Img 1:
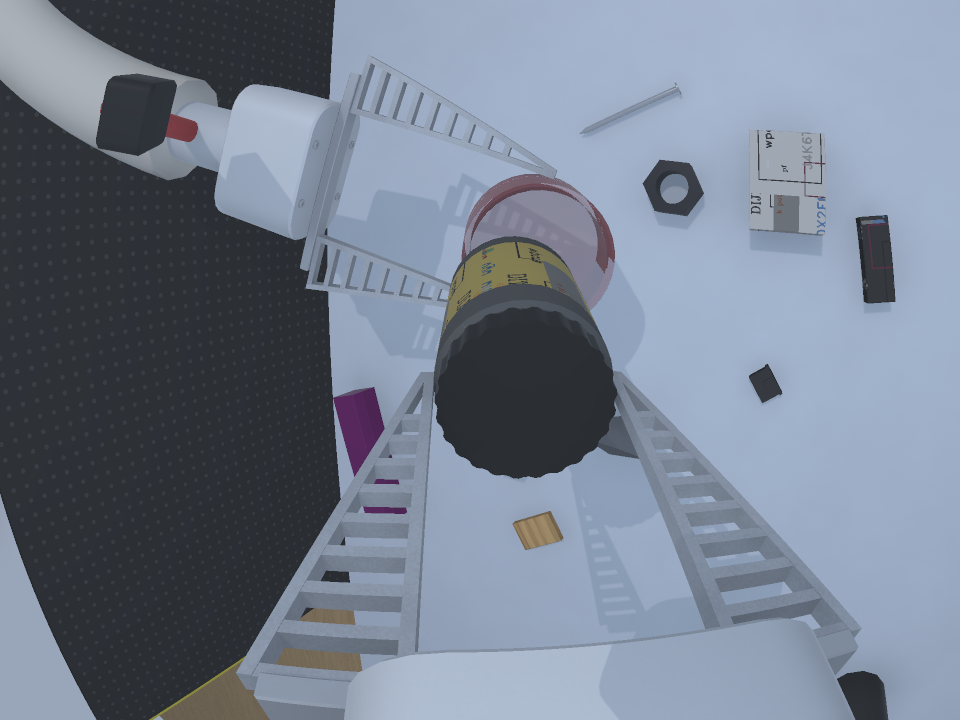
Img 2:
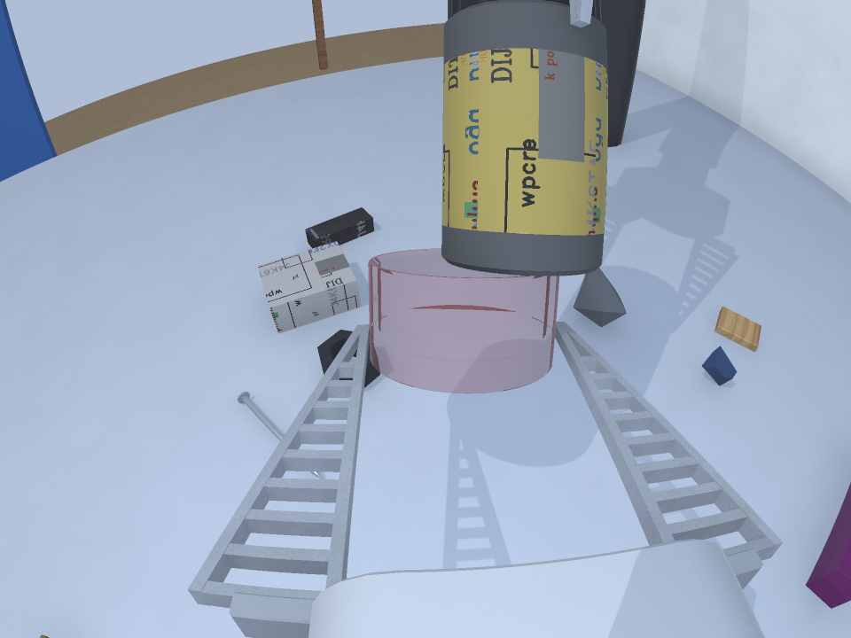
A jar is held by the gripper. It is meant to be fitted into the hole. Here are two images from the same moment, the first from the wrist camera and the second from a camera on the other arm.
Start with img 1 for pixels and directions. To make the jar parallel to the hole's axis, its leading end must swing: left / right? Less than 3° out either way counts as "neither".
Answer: neither
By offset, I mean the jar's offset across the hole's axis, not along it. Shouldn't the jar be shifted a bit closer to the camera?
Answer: Yes
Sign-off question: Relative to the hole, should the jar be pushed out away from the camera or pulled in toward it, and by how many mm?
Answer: In toward the camera, 15 mm
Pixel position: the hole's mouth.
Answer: [539, 260]
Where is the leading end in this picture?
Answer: [512, 296]
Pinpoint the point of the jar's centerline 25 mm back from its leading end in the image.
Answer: [514, 314]
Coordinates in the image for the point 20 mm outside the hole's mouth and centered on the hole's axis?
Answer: [543, 272]
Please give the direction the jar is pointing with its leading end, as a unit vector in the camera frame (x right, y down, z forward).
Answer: [0.01, -0.44, 0.90]
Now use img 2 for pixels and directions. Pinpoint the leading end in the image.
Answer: [521, 262]
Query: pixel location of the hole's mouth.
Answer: [464, 260]
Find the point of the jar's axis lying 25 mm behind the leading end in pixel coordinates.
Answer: [524, 198]
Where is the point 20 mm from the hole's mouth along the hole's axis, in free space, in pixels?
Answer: [465, 210]
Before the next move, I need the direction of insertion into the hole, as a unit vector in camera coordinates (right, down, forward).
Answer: [-0.01, 0.96, 0.27]
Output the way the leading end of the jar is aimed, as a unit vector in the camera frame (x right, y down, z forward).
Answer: [-0.01, 0.96, 0.27]
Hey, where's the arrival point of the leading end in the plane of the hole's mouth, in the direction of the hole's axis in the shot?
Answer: [521, 263]
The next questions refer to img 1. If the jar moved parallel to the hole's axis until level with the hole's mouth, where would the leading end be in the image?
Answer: [512, 296]
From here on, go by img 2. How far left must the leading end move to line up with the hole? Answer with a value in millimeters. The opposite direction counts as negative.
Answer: 23
